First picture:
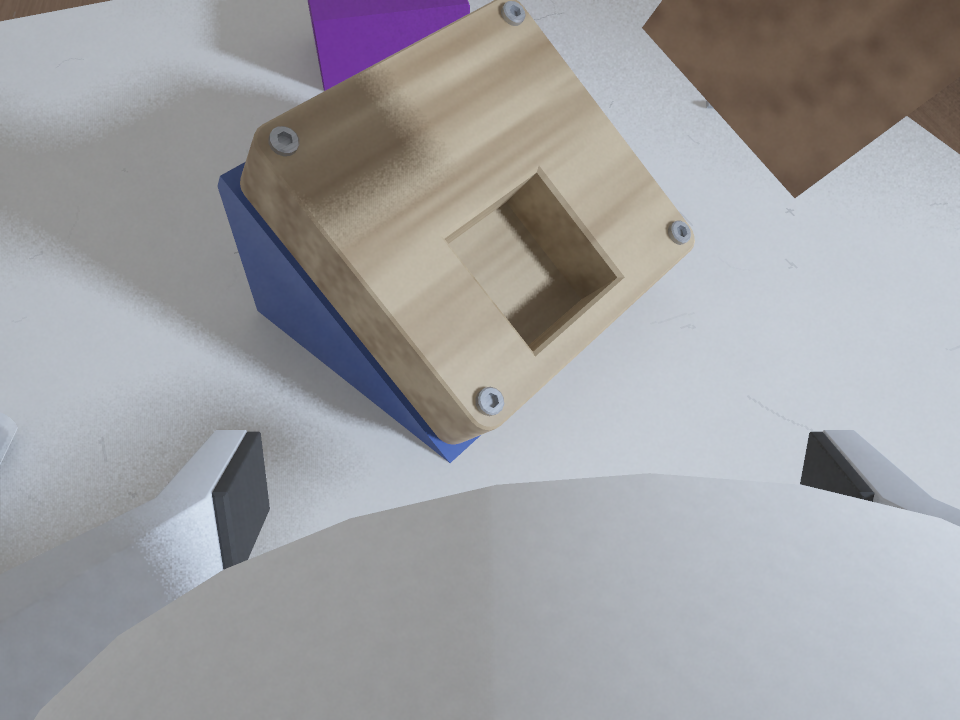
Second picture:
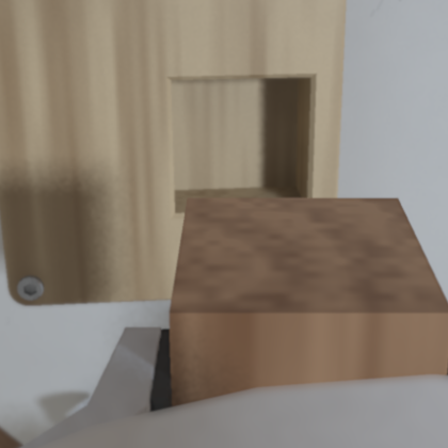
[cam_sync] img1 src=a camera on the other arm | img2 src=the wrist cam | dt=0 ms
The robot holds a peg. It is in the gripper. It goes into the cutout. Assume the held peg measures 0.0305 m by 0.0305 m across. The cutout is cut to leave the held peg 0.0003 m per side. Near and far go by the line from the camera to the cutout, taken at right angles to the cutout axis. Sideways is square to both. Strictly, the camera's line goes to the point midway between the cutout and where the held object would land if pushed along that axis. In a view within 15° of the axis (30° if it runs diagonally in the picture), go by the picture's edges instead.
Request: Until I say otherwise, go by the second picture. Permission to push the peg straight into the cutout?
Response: No. Tilt the peg's tail end 5.7° right, pivoting on its leading end. Shift the peg 1.0 mm right and 0.6 mm to the near side. Then slide it straight in.
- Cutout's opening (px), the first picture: (536, 257)
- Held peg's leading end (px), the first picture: (775, 67)
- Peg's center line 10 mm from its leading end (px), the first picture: (826, 17)
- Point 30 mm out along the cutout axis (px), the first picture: (610, 200)
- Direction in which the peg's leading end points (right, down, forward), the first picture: [-0.34, 0.33, 0.88]
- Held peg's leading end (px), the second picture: (290, 293)
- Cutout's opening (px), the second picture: (242, 147)
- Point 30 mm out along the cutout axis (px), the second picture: (258, 191)
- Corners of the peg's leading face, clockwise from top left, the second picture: (187, 197), (398, 197), (384, 380), (191, 380)
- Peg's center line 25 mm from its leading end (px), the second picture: (300, 379)
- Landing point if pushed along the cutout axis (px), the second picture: (238, 151)
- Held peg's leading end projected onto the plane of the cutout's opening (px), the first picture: (532, 256)
